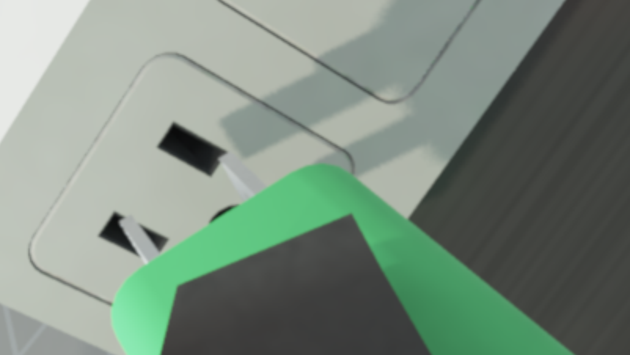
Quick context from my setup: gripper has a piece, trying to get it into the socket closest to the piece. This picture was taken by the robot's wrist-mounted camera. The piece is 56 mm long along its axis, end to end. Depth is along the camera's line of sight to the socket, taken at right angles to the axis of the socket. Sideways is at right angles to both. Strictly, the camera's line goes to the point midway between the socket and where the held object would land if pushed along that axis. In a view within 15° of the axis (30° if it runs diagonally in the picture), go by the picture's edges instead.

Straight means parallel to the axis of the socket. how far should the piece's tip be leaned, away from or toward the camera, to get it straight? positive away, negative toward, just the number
-3°

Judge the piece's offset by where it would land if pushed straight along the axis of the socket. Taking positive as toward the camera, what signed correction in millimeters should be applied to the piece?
-3.6 mm

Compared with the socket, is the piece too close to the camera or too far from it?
Too close

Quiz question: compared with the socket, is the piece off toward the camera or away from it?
Toward it

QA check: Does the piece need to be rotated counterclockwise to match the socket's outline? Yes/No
Yes

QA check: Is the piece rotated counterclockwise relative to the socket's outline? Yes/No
No

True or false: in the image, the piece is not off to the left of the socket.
False
